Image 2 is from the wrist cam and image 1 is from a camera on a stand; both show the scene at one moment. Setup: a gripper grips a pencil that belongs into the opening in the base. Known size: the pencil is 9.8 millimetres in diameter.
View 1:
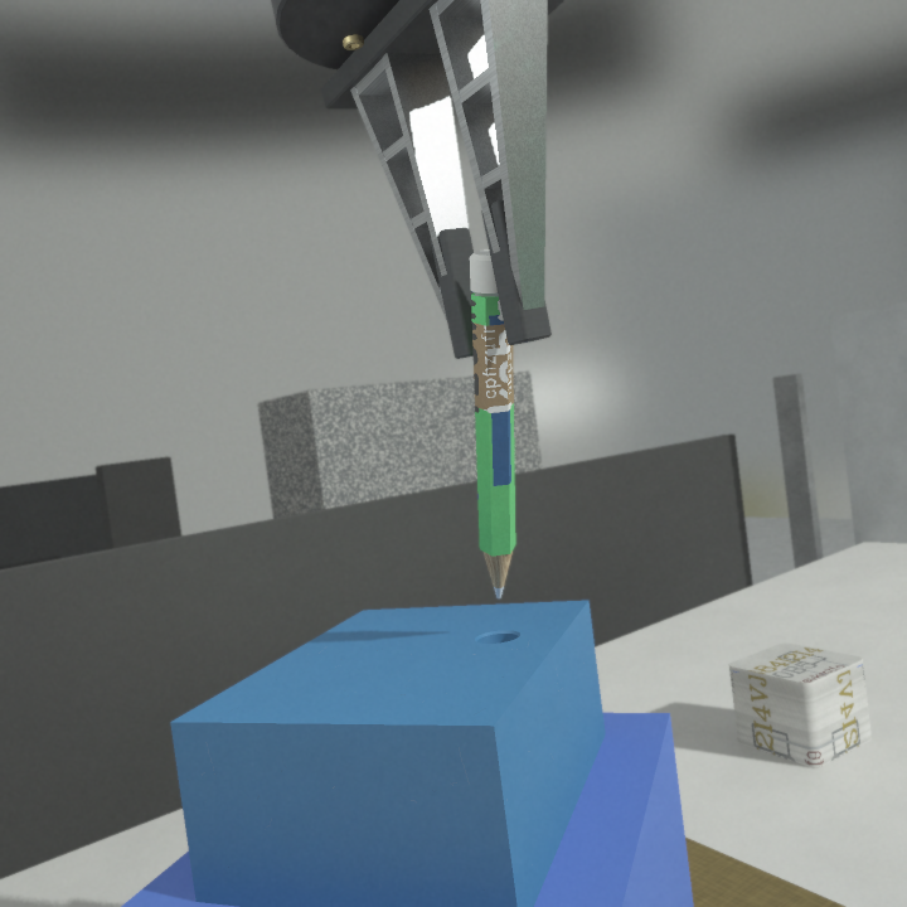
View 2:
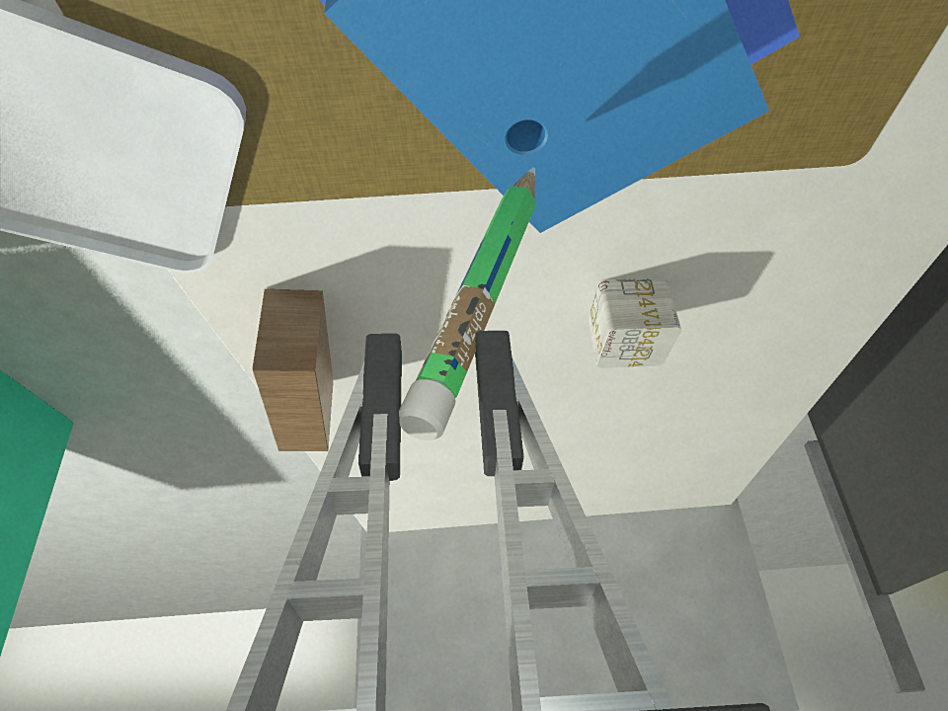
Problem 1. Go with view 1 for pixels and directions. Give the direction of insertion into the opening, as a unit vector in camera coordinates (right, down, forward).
[0.13, 0.99, 0.03]

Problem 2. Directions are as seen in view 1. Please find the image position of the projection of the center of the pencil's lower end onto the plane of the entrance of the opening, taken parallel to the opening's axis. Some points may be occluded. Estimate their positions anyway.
(503, 633)

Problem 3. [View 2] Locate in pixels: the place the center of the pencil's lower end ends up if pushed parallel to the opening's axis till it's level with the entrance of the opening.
(529, 145)

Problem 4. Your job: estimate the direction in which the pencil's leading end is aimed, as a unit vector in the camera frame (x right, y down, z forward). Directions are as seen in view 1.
[0.04, 0.92, 0.40]

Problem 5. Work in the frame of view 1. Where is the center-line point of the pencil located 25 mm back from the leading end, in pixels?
(497, 516)

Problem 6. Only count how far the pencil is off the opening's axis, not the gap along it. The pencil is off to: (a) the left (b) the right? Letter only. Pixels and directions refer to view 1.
b

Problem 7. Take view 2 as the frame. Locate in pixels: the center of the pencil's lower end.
(533, 168)

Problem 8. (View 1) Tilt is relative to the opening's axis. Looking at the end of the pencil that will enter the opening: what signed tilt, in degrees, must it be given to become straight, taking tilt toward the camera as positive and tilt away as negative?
22°

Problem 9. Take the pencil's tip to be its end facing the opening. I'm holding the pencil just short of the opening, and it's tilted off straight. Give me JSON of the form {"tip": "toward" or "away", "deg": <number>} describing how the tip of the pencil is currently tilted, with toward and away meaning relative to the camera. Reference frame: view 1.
{"tip": "away", "deg": 22}

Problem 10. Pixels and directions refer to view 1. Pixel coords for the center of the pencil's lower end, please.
(498, 597)

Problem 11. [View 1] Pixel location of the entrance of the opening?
(497, 636)

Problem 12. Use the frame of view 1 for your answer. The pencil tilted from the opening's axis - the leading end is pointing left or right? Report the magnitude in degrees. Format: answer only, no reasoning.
Left, 5°

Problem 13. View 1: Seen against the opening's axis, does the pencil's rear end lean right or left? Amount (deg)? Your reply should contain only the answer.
Right, 5°

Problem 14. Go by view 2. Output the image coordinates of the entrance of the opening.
(526, 137)

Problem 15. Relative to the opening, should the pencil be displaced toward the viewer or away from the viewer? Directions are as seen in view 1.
Toward the viewer

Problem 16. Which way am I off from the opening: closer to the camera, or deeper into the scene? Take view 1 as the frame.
Deeper into the scene.

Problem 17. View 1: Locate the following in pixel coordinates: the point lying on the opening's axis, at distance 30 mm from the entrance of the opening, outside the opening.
(483, 526)

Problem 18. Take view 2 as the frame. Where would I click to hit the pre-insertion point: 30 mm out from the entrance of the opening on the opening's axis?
(538, 212)

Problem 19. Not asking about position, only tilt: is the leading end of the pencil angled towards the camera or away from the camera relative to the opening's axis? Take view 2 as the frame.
Away
